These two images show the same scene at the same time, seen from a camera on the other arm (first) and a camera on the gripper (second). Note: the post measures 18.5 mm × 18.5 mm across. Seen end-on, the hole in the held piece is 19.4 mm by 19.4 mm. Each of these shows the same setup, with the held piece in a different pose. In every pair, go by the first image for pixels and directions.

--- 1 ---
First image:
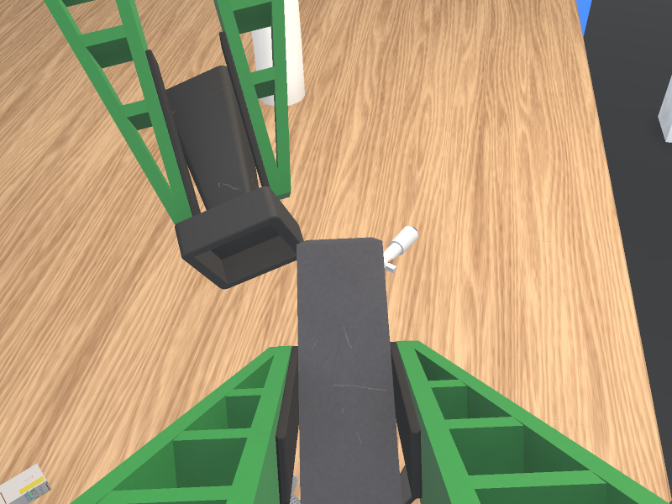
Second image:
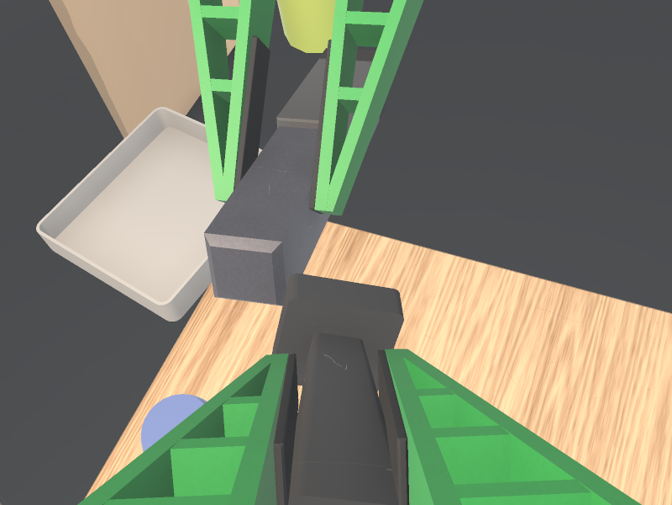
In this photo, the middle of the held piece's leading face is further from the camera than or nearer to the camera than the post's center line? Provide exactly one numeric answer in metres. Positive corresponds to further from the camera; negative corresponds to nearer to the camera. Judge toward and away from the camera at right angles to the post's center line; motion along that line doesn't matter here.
0.0087

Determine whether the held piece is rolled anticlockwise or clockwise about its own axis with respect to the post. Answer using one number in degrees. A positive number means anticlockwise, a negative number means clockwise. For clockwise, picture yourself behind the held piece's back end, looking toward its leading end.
-14

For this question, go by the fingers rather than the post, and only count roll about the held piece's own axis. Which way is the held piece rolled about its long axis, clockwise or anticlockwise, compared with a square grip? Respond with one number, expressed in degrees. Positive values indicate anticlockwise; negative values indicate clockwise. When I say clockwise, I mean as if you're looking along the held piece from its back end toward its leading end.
-14

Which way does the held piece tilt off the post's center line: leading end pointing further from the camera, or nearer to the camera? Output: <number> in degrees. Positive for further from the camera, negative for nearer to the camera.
-2

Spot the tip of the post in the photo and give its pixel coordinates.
x=339, y=253

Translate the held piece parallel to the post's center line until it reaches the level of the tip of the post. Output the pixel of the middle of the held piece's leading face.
x=247, y=270

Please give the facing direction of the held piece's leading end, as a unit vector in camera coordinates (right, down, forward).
[0.30, 0.85, -0.44]

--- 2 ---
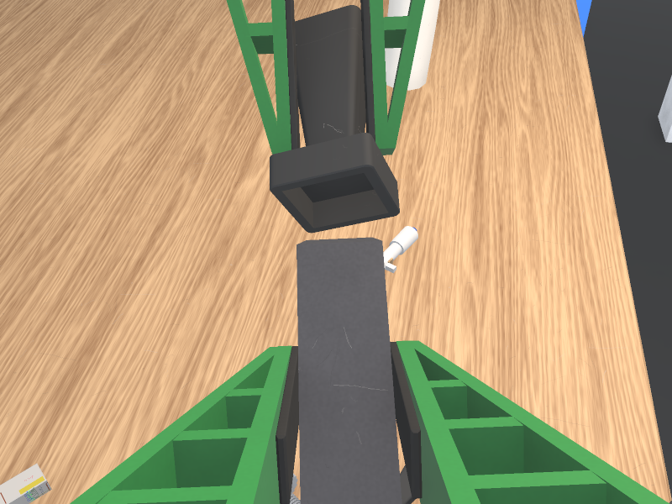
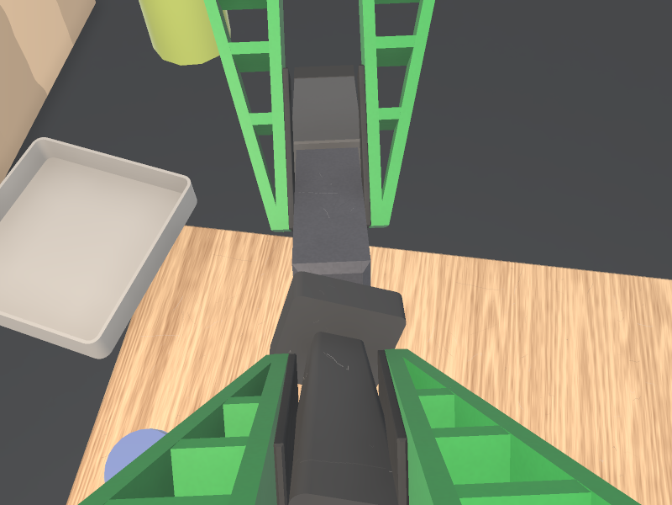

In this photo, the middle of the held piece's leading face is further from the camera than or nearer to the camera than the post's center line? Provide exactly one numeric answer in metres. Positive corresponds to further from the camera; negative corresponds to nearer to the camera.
-0.0026

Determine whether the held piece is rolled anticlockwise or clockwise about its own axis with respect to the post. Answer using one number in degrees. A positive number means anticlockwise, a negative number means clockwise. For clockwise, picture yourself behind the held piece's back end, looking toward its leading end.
-19

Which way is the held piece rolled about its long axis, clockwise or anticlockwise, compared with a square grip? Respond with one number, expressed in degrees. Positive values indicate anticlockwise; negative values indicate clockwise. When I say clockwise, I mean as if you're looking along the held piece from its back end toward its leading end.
-19

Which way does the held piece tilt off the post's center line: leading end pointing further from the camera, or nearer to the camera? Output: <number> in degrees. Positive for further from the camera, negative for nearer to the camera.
0

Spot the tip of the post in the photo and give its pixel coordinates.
x=339, y=253

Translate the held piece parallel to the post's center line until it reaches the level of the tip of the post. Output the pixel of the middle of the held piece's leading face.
x=339, y=248

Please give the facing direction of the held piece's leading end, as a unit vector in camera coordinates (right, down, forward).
[0.04, 0.90, -0.44]

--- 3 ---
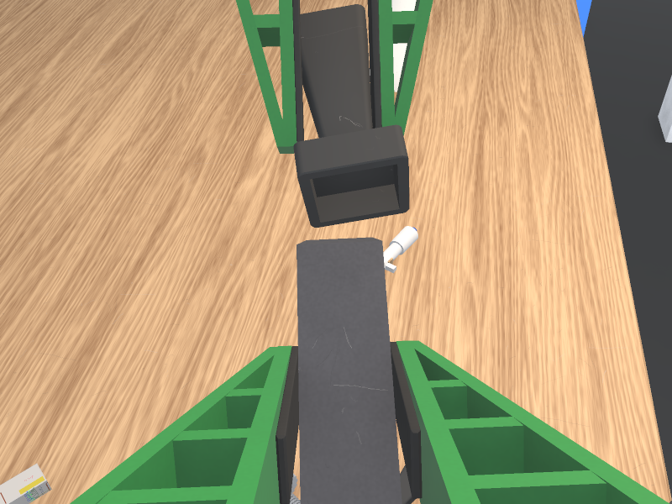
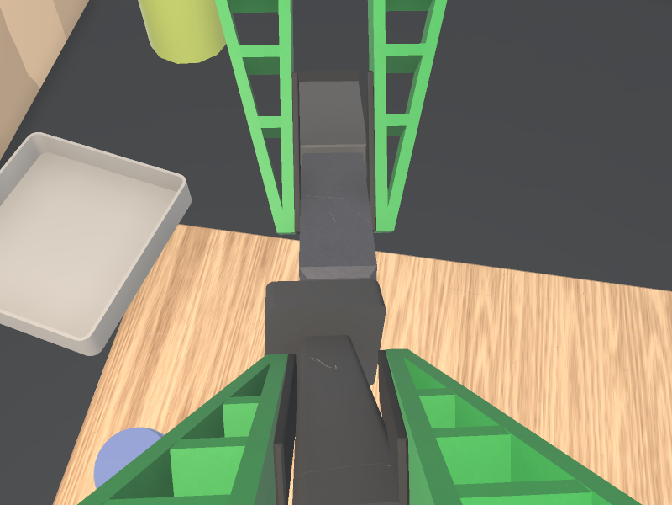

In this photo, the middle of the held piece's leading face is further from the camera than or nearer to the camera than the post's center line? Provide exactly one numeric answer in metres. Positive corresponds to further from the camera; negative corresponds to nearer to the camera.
-0.0045

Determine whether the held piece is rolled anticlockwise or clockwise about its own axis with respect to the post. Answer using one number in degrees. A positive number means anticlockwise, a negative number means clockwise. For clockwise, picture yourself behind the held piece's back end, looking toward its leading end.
-4

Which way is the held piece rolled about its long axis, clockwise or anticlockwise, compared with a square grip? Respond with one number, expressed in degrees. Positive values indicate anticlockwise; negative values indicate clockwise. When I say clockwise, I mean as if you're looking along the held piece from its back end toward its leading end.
-6

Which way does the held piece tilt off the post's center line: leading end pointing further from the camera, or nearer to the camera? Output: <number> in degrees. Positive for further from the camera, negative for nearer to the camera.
-2

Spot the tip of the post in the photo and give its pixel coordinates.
x=339, y=253

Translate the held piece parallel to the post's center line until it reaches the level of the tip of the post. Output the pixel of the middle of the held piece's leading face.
x=359, y=243

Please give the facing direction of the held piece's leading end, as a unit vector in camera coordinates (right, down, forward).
[0.14, 0.88, -0.46]
